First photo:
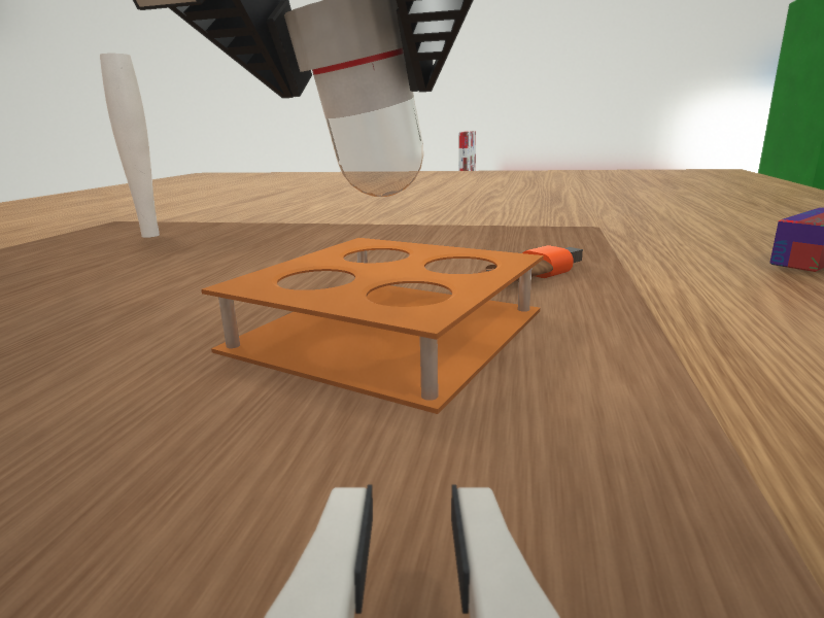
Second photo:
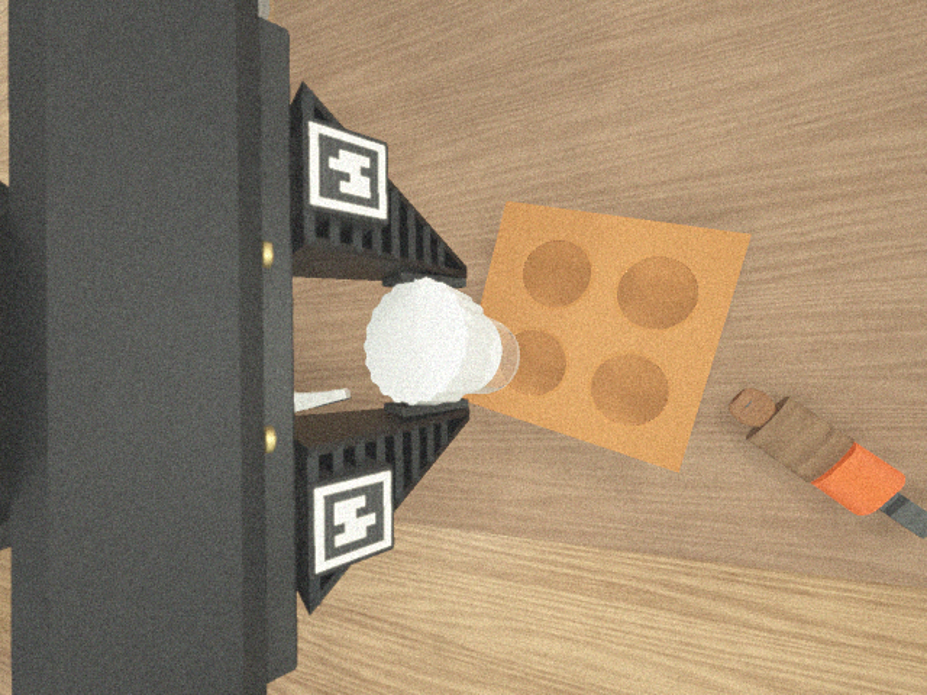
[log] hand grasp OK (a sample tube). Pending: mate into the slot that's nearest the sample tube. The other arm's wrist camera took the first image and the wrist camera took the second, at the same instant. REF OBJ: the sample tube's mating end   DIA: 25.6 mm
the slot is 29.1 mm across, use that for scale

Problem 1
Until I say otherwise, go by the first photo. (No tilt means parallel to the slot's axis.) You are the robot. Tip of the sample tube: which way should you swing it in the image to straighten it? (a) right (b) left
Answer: b
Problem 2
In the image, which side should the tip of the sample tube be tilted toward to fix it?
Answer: Left
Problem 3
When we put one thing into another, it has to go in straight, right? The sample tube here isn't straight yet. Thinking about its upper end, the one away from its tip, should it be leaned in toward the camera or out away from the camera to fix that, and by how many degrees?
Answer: Out away from the camera, 8 degrees.
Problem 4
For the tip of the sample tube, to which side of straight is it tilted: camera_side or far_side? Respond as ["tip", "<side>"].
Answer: ["tip", "far_side"]
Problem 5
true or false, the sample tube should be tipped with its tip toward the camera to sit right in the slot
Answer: true
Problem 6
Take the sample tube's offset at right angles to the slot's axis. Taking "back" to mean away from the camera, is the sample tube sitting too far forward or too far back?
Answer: too far forward
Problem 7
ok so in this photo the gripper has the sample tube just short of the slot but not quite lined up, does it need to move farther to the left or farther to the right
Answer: farther to the right
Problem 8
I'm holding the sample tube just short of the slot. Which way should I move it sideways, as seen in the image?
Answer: Right.
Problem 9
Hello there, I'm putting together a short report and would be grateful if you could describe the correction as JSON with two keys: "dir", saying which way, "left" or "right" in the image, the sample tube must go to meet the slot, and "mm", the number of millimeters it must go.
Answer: {"dir": "right", "mm": 5.0}
